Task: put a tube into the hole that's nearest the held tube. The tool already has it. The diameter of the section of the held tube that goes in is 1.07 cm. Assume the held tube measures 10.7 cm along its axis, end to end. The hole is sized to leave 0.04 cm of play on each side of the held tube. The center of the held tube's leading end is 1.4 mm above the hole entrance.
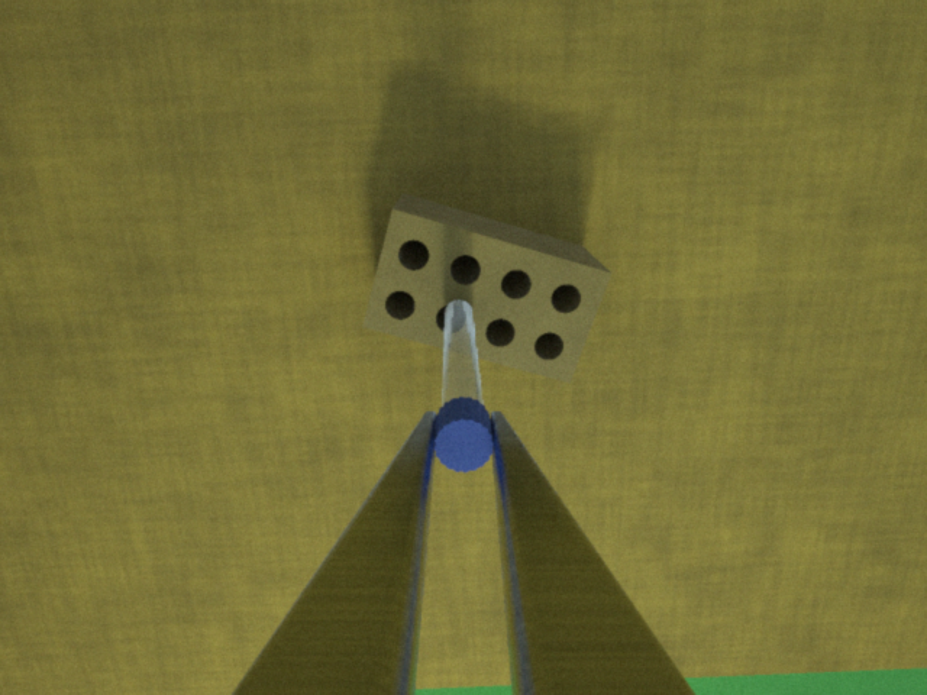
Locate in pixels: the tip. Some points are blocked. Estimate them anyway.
(458, 312)
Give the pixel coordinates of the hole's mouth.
(450, 319)
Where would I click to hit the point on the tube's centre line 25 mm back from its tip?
(459, 333)
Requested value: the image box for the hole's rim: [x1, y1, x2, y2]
[435, 304, 465, 333]
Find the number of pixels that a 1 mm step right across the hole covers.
2.6
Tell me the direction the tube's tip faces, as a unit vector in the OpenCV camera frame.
[-0.02, -0.33, 0.94]
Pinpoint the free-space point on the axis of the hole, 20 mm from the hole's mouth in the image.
(450, 335)
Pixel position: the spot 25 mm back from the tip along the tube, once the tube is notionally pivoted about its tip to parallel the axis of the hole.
(459, 333)
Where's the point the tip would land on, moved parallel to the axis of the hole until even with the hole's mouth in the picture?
(458, 311)
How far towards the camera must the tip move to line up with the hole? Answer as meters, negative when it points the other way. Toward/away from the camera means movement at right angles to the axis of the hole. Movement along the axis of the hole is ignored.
-0.0029
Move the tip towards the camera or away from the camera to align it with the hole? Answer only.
Away
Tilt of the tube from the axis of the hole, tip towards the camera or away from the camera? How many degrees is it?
0.2 degrees away
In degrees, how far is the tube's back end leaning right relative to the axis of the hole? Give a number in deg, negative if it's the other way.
-0.2
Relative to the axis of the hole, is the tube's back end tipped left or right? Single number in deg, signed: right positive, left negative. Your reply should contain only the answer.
-0.2
